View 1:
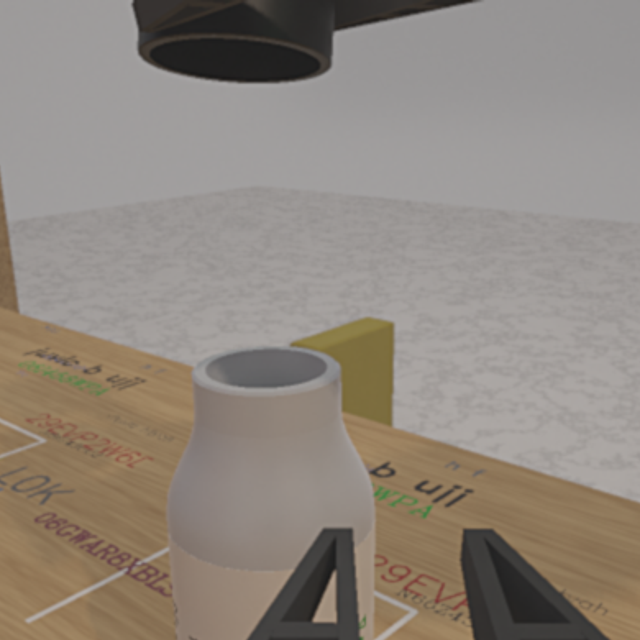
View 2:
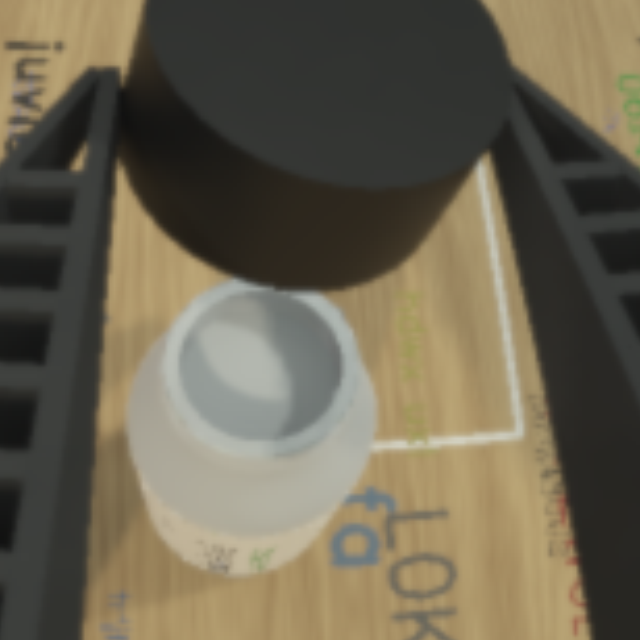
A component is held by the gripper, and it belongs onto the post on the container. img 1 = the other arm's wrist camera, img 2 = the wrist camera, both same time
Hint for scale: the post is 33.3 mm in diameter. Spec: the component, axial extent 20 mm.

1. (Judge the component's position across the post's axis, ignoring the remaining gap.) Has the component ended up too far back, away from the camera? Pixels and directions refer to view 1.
Yes
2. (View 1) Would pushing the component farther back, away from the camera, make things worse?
Yes
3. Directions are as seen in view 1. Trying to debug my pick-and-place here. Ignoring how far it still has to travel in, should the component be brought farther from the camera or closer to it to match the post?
Closer
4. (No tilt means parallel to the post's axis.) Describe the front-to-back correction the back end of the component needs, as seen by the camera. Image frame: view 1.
Leaning toward the camera
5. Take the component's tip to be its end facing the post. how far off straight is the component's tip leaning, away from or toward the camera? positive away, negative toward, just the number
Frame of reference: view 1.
-12.6°
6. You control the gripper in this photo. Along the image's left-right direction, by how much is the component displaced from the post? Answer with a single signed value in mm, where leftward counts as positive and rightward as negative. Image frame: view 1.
+4.0 mm
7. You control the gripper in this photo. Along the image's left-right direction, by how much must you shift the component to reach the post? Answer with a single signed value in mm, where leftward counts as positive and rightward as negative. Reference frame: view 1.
-4.0 mm
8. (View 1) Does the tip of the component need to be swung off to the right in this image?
Yes.
